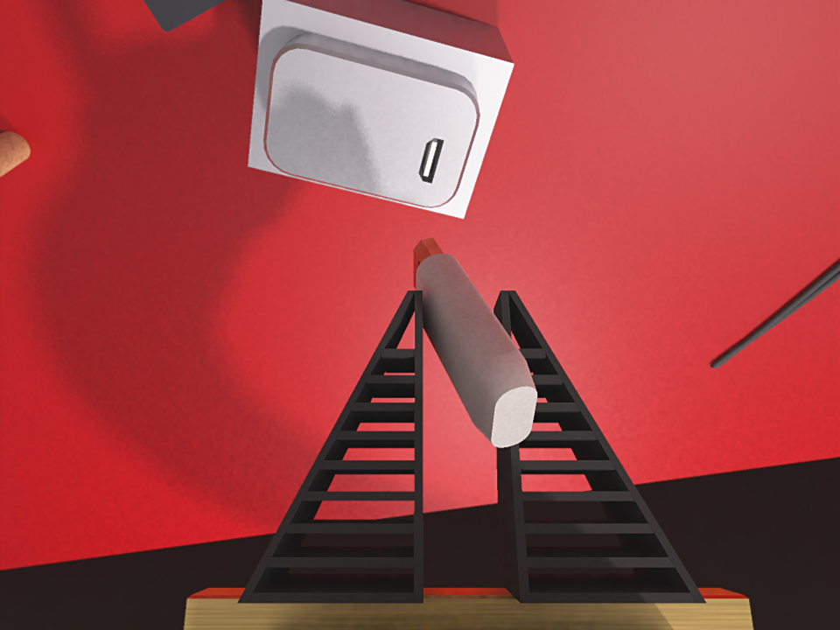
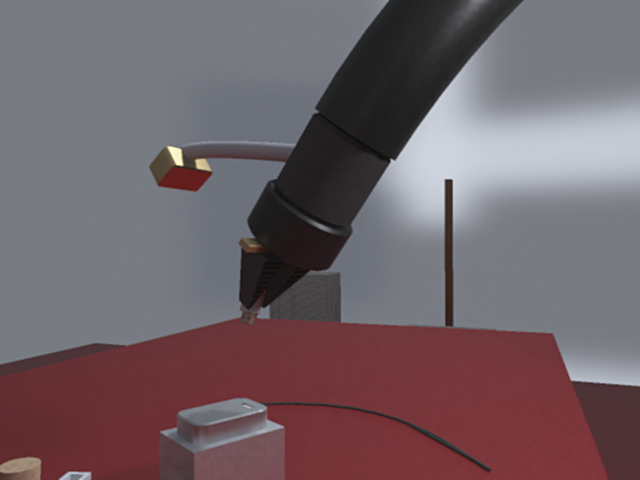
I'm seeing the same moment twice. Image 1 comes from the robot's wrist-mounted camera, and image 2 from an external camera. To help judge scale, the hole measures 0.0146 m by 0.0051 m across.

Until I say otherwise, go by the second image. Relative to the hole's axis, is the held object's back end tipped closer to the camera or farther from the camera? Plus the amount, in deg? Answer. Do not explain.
13° farther

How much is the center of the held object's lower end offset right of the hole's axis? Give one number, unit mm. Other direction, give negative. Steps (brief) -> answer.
Tip at (246, 323), hole at (247, 405)
Gap along the axis ≈ 63.9 mm
Pushed straight in, it lands at (246, 406)
Its miss has a component of 1.3 px left
Scale that way ≈ 1.3 px/mm
Offset = 1.3 / 1.3 = 1.0 mm
Final answer: -1.0

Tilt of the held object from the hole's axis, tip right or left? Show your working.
Tip at (246, 323)
10 mm back along its center line: (249, 311)
If it were straight, that would be at (246, 311)
The difference has a component of 3.3 px right
At about 1.29 px/mm, that's 3.3 / 1.29 = 2.6 mm
Its back end leans asin(2.6 / 10) = 15° that way, so its tip points left
Final answer: left

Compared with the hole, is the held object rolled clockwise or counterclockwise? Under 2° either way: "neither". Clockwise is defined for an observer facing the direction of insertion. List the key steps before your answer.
Across its tip, its midline runs from (239, 322) to (252, 325)
Matched to the hole, that would run from (241, 323) to (251, 324)
So it's rolled about 14° counterclockwise
Final answer: counterclockwise
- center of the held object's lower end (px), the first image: (422, 265)
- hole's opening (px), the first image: (430, 160)
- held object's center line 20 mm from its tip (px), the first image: (454, 318)
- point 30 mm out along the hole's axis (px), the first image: (429, 201)
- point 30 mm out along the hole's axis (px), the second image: (247, 367)
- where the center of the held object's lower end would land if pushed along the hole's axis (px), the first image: (426, 159)

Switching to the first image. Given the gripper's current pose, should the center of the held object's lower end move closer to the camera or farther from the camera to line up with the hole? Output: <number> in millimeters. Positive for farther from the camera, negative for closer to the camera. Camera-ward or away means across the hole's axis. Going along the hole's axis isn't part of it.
0.3

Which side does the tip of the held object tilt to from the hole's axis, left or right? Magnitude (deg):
19° left

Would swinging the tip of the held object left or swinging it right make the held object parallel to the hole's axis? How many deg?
19° right
